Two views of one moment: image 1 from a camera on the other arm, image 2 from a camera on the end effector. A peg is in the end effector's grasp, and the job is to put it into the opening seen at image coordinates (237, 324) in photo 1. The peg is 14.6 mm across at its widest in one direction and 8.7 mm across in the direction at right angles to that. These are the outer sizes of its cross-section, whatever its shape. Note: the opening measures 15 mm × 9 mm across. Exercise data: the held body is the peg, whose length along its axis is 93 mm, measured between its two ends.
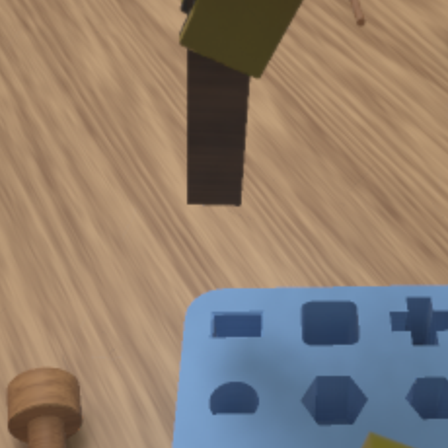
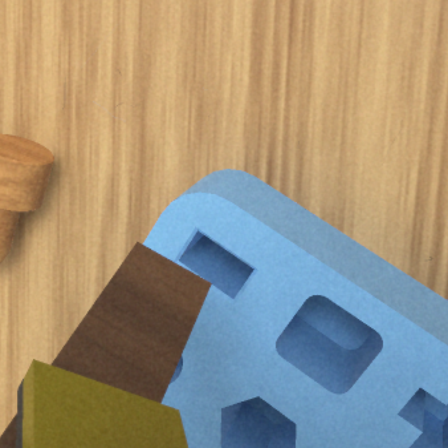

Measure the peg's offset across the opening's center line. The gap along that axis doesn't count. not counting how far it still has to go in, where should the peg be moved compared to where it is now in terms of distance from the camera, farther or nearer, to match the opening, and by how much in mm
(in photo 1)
nearer, 11 mm
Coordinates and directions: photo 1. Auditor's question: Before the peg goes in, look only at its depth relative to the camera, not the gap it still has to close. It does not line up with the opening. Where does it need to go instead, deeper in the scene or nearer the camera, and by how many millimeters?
Nearer the camera, 11 mm
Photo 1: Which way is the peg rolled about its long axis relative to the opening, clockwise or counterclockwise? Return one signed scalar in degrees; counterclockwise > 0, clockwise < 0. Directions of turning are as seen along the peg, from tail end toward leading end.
+4
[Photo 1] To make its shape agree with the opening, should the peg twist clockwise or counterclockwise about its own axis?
Clockwise
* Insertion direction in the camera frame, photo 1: [-0.01, 0.64, 0.77]
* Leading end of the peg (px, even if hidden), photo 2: (164, 280)
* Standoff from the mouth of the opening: 43 mm
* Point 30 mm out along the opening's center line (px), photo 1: (230, 256)
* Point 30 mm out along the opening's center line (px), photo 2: (175, 312)
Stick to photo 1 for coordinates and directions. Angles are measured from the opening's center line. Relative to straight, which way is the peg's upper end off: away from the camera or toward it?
Its upper end is off toward the camera.
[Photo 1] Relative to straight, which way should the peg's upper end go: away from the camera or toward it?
Its upper end should go away from the camera.
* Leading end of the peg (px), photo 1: (213, 195)
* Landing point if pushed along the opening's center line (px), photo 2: (224, 218)
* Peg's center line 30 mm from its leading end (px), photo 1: (216, 106)
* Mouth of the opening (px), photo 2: (214, 265)
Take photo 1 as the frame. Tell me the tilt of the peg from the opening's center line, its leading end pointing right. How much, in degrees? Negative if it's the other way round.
-6
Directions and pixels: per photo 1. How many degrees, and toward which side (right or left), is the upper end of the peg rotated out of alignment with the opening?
6° to the right
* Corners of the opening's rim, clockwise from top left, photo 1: (213, 313), (261, 312), (261, 335), (212, 336)
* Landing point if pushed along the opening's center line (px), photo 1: (226, 298)
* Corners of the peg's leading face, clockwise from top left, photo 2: (139, 244), (208, 282), (189, 316), (122, 277)
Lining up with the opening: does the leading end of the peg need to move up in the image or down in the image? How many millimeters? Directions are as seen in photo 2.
Down, 11 mm
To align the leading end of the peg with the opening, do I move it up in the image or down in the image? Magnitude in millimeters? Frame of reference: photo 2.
Down, 11 mm
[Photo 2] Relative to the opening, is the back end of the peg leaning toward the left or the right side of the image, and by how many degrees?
Toward the right side, 5 degrees
